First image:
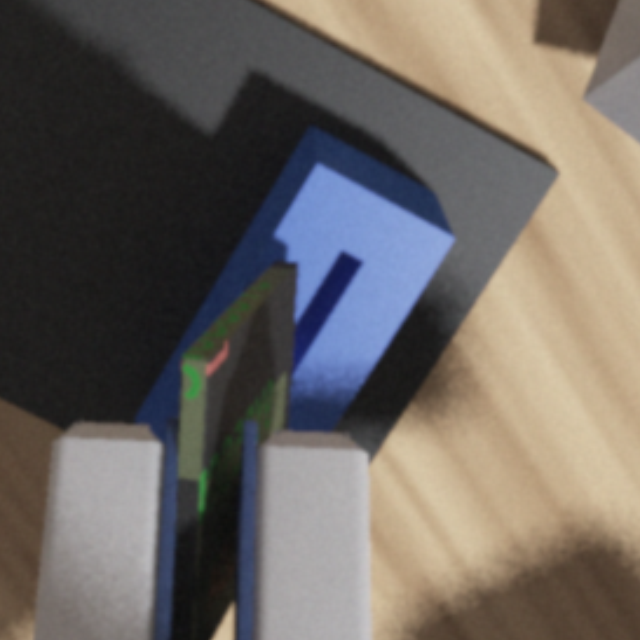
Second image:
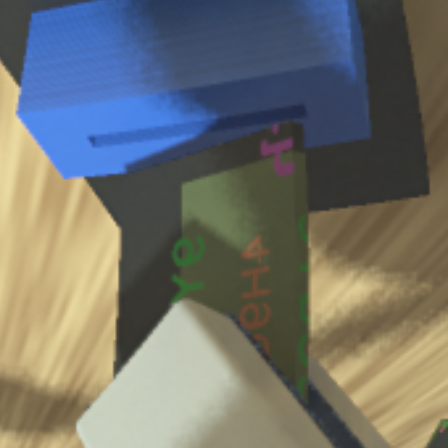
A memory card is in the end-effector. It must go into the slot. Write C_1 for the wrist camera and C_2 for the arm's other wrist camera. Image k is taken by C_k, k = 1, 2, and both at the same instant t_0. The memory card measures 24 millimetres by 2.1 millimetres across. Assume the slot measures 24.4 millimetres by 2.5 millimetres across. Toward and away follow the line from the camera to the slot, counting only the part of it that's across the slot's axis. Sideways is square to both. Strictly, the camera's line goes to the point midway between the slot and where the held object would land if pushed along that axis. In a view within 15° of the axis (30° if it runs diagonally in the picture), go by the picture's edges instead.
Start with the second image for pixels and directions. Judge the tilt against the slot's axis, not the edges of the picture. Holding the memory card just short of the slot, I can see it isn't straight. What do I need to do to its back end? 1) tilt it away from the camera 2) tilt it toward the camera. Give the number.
2
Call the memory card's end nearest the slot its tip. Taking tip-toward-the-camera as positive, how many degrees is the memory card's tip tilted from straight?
15 degrees
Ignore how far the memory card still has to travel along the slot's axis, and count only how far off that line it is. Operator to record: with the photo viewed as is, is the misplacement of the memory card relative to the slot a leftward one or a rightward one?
Rightward
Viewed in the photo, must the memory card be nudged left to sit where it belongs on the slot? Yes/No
Yes
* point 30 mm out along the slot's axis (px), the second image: (166, 407)
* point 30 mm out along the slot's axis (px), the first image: (299, 526)
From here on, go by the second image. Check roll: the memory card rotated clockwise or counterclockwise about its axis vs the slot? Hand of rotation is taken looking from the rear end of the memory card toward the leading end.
counterclockwise
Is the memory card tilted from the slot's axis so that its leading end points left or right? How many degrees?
left, 5 degrees
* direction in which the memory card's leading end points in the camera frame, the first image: [0.24, -0.14, 0.96]
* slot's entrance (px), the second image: (195, 127)
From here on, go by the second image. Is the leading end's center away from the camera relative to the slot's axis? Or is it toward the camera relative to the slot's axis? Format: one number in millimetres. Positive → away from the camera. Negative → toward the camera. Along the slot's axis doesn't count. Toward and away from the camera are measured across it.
0
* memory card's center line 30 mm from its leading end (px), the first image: (194, 508)
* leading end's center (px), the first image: (280, 387)
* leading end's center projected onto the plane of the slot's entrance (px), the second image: (207, 126)
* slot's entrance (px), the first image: (286, 361)
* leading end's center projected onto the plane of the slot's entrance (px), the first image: (279, 373)
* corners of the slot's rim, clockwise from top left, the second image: (86, 136), (304, 103), (308, 116), (94, 147)
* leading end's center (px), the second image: (206, 151)
